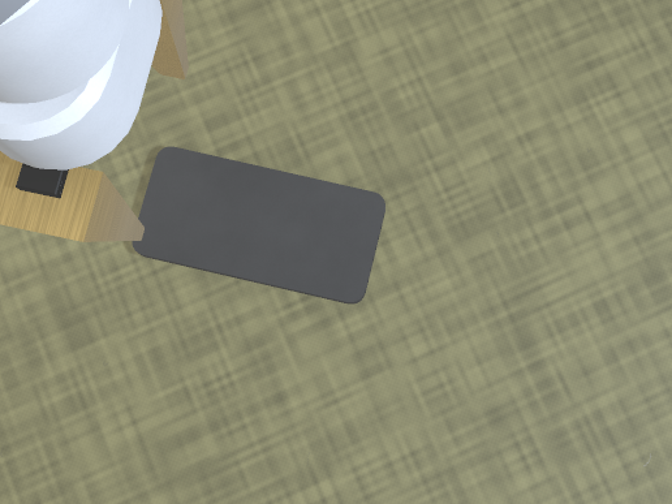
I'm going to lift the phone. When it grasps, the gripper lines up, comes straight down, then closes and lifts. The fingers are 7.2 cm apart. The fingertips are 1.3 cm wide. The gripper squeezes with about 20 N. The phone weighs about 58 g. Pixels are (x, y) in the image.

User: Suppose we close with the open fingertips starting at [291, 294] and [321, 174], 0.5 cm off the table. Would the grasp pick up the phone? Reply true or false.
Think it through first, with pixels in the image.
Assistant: Way in: clear.
The fingers overlap it by 0.3 cm from their tips.
Width at the pads: 6.4 cm
Once gripped, the pads press on it head-on.
Weight: about 58 g
Center of mass: [260, 224], 2.7 cm horizontally from the middle of where it's gripped
The pads can hold that.
Answer: true
